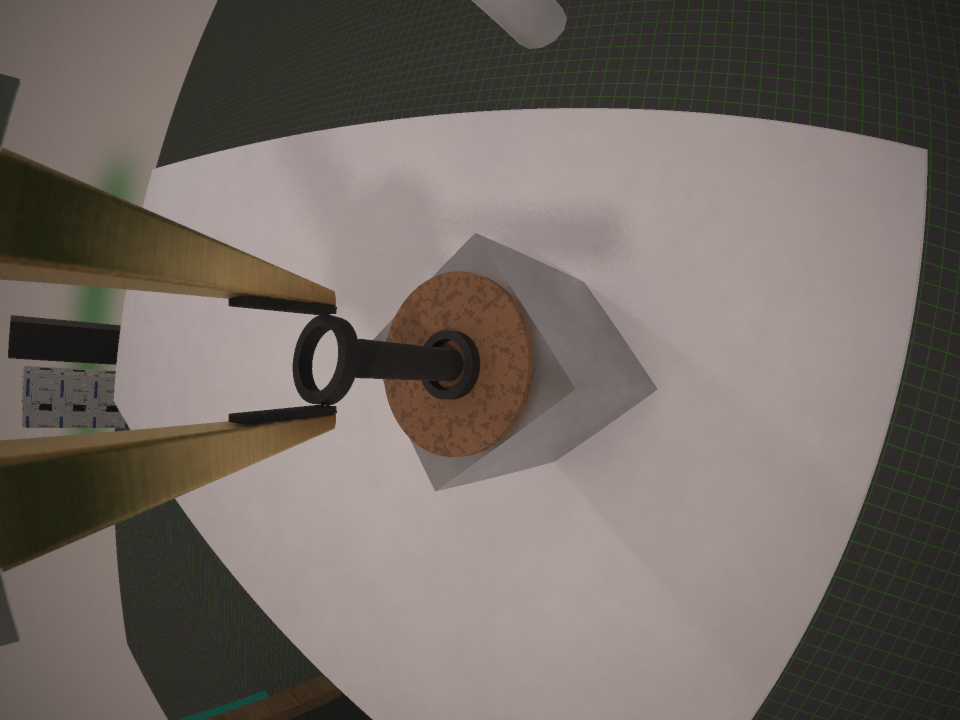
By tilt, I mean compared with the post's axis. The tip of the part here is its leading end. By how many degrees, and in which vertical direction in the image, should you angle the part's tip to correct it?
5° up

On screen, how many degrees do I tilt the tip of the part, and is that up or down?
5°, up

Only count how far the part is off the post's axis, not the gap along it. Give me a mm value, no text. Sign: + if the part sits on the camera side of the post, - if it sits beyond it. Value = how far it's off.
1

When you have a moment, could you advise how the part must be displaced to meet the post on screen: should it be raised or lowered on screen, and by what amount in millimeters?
Raised, 2 mm

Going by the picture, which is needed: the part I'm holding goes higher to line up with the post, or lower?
higher
